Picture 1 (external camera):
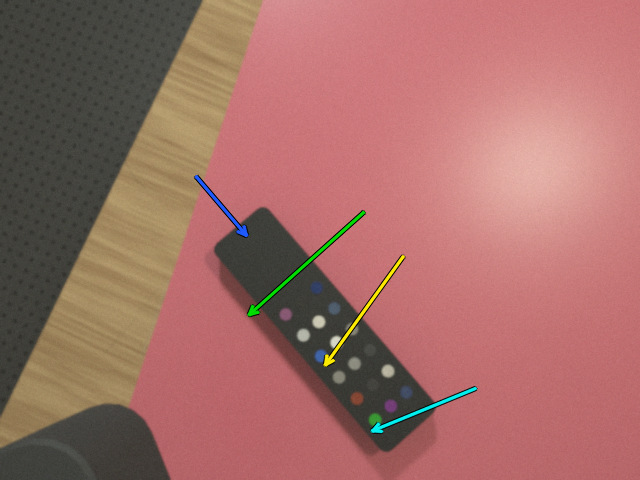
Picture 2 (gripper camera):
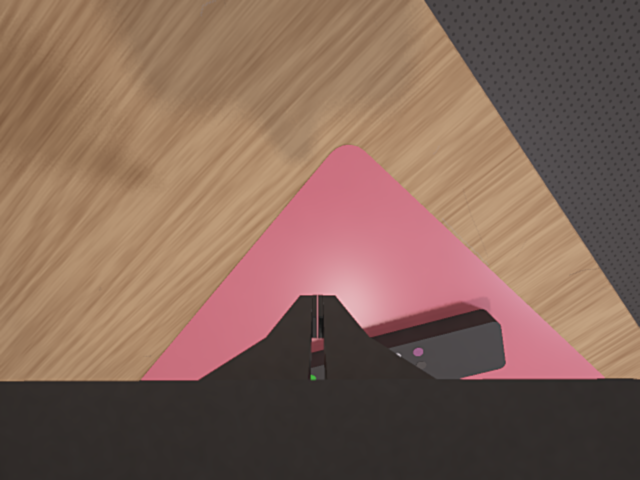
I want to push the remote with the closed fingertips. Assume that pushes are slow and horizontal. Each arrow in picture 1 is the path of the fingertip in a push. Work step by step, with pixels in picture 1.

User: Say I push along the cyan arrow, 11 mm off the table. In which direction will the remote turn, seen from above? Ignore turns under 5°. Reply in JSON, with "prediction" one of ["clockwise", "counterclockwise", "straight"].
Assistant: Center of mass: [323, 326]
Path: [475, 388] to [372, 430]
Looking along the push, its line passes 67 mm left of the center of mass.
Pushing on the left turns it clockwise.
Answer: {"prediction": "clockwise"}
